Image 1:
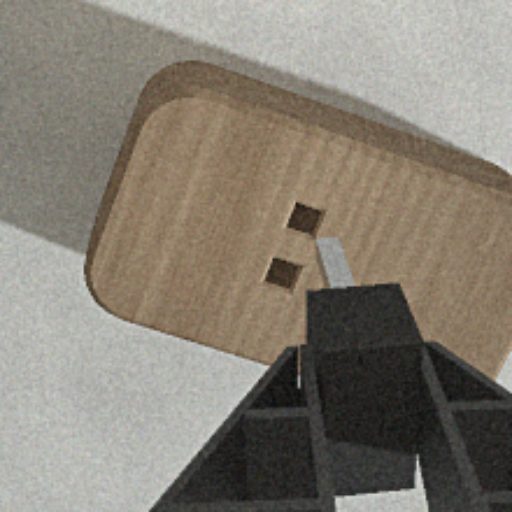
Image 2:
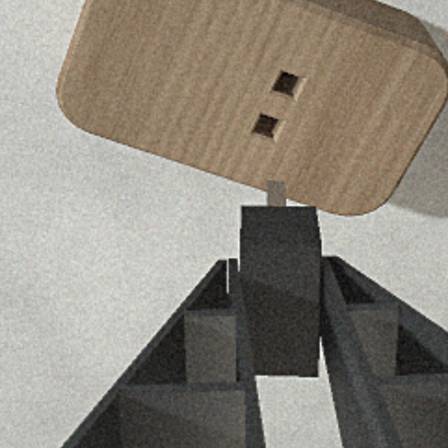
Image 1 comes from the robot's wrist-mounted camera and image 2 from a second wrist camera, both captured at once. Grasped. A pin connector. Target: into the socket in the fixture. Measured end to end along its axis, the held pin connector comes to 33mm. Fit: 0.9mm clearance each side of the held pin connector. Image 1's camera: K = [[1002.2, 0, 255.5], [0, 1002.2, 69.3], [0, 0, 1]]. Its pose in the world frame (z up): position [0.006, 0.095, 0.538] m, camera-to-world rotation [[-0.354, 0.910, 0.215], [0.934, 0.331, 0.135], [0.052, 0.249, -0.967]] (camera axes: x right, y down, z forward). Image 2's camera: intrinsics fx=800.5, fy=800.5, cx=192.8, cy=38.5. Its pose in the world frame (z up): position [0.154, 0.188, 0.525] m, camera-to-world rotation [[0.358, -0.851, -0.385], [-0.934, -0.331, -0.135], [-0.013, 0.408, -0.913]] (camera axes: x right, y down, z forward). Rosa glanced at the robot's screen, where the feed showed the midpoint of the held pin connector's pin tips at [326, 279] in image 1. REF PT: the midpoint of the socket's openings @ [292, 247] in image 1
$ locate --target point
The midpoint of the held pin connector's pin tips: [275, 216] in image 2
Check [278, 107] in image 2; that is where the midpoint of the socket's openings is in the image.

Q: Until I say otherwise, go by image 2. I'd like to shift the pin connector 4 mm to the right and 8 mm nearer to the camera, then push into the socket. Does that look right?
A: Not yet. Tilt the pin connector's rear end 2° to the right and 9° further from the camera, pivoting on its tip. Twist it 23° clockwise, as seen from its rear end. Then make that move, and slide it straight in.
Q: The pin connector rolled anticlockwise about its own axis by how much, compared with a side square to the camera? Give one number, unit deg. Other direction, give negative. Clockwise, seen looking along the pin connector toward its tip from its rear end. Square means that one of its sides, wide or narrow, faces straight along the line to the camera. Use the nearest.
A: -3
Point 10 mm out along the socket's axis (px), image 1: [297, 270]
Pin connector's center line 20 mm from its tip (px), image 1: [351, 360]
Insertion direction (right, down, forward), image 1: [-0.05, -0.25, 0.97]
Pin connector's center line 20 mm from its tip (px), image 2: [278, 270]
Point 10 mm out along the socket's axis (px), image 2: [281, 128]
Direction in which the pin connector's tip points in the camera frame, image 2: [0.07, -0.27, 0.96]
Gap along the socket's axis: 30 mm
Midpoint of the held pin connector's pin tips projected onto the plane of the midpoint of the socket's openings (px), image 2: [265, 137]
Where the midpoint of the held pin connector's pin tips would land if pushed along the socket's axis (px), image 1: [307, 206]
